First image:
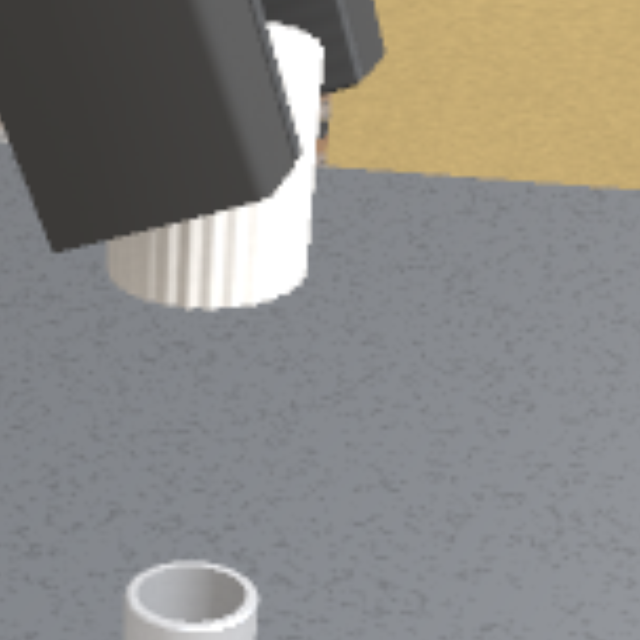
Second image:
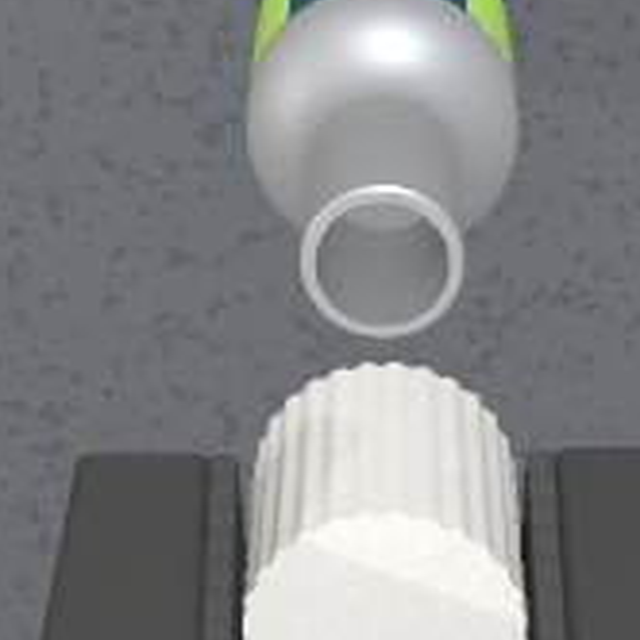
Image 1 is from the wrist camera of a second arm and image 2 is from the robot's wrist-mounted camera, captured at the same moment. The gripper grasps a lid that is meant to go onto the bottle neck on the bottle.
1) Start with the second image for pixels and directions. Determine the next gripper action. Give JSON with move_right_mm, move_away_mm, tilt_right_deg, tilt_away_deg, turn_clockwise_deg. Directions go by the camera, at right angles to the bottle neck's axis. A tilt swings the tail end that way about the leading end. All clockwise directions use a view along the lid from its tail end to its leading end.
{"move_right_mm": -0.2, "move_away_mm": 0.0, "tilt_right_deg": 0, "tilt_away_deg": 0, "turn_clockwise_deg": 0}
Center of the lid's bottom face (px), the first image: [206, 268]
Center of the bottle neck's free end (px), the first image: [191, 593]
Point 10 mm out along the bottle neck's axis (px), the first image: [195, 504]
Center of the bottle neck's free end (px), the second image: [382, 265]
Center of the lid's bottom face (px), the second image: [384, 479]
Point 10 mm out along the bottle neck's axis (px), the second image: [382, 321]
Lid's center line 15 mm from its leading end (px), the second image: [384, 599]
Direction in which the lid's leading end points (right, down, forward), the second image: [-0.02, -0.61, 0.80]
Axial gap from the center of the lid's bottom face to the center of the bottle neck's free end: 33.9 mm
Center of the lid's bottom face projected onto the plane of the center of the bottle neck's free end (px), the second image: [384, 265]
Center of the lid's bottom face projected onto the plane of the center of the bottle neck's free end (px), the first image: [191, 594]
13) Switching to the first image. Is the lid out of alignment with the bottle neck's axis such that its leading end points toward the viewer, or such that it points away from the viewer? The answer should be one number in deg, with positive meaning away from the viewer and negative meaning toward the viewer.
0.0
